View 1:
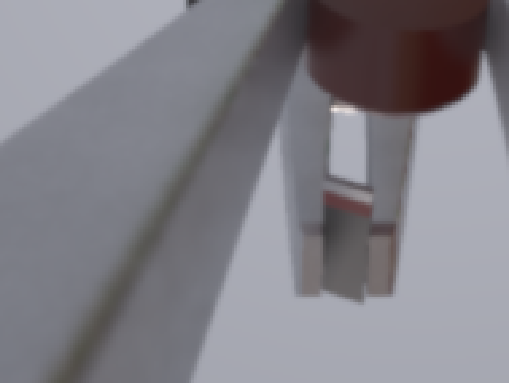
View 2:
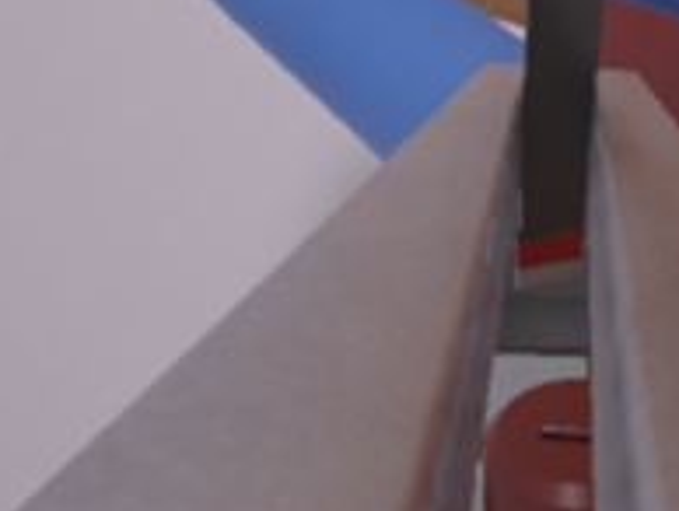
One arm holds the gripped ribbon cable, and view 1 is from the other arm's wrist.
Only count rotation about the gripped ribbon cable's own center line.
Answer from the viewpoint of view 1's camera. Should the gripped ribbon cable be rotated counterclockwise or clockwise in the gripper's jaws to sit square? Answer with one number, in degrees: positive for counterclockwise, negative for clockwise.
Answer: 17
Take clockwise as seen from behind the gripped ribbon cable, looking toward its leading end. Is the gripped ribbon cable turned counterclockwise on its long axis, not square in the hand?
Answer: yes
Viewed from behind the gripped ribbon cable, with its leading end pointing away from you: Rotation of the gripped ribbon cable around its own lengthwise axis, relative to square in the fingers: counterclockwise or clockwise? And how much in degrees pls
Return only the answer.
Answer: 17° counterclockwise
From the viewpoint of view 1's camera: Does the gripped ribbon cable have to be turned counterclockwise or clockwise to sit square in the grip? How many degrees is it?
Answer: 17° counterclockwise
